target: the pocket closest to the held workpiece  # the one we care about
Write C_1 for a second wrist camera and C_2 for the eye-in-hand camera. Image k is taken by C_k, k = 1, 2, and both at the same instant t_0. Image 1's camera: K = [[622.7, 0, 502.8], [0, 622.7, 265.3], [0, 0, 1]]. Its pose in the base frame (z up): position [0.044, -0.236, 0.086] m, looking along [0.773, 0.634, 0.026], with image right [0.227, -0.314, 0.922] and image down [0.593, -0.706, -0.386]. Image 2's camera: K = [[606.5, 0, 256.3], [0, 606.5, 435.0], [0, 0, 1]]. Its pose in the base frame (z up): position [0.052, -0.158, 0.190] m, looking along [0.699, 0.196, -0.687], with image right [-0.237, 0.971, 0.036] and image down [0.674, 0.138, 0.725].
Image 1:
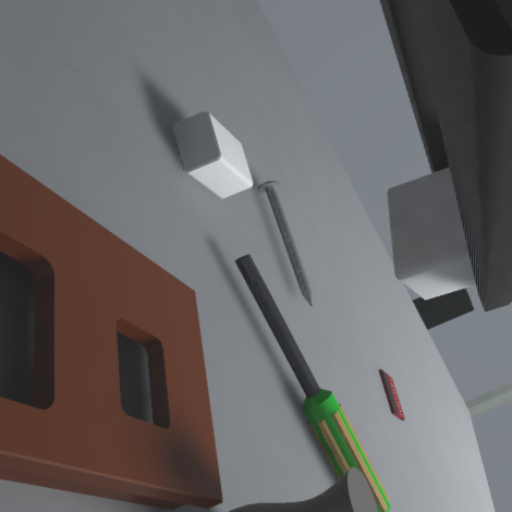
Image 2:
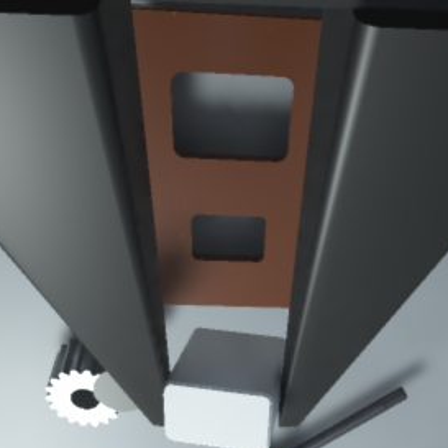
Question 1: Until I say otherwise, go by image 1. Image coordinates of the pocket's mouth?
[143, 373]

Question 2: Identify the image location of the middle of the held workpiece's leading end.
[405, 245]

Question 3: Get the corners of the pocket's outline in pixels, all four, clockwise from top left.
[115, 314], [162, 340], [171, 430], [121, 413]

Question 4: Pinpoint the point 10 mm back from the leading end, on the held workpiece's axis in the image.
[445, 232]

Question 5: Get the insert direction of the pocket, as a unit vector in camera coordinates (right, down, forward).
[-0.92, 0.39, -0.03]

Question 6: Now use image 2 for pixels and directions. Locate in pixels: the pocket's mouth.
[228, 239]

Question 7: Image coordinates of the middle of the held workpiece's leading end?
[239, 359]

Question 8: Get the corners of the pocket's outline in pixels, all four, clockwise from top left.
[191, 213], [267, 216], [263, 262], [192, 260]

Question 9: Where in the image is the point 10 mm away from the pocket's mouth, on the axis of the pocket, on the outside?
[228, 254]

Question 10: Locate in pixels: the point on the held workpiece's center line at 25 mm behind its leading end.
[218, 413]

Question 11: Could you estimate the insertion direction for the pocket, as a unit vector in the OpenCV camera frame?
[-0.04, -0.73, 0.69]

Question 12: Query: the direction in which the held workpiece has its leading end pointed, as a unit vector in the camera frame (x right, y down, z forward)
[0.16, -0.58, 0.80]

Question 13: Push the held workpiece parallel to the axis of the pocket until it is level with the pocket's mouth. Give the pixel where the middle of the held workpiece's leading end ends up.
[236, 228]

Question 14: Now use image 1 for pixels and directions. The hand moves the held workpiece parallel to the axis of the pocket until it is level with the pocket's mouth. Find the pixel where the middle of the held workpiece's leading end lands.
[131, 359]

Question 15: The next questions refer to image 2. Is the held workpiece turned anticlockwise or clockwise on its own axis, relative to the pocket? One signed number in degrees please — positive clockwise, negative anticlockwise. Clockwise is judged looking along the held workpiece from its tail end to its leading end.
-1

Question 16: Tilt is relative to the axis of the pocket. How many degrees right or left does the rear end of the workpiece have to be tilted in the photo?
11° right.

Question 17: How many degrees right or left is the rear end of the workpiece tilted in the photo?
11° left.

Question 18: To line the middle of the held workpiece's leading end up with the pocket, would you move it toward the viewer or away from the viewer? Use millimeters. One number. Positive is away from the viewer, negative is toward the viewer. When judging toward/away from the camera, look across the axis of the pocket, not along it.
+4

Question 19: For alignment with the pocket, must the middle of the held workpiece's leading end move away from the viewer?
yes

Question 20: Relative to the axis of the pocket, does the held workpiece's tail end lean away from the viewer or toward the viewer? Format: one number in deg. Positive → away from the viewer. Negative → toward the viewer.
-11

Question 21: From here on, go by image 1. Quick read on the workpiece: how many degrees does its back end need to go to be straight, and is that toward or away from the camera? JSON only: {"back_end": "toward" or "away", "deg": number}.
{"back_end": "away", "deg": 15}

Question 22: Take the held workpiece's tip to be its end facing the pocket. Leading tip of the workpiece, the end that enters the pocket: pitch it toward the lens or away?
Toward the lens
